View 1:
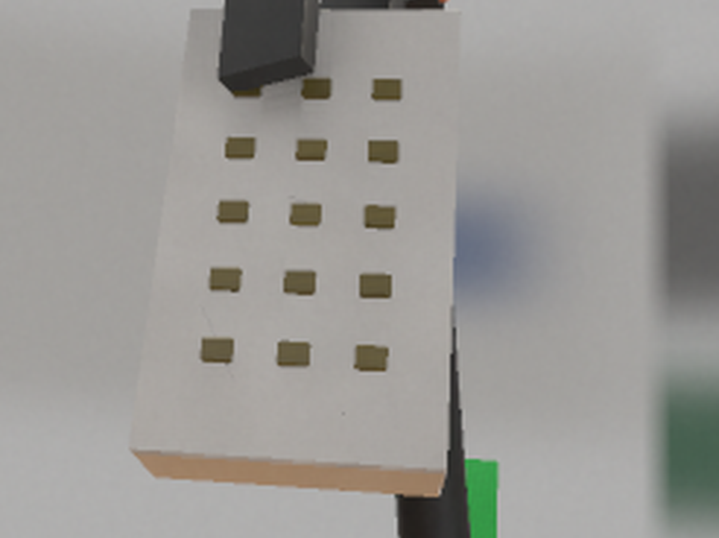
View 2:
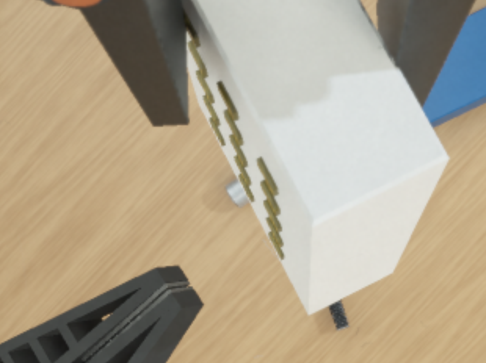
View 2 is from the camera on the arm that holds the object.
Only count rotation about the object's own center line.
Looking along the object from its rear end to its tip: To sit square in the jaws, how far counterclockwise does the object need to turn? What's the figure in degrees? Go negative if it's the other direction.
-24
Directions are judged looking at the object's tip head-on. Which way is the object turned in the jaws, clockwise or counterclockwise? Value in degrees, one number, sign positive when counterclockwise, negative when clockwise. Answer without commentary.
-24
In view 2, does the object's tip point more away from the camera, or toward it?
away
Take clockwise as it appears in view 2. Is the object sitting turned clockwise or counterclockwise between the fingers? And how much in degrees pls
counterclockwise, 24°
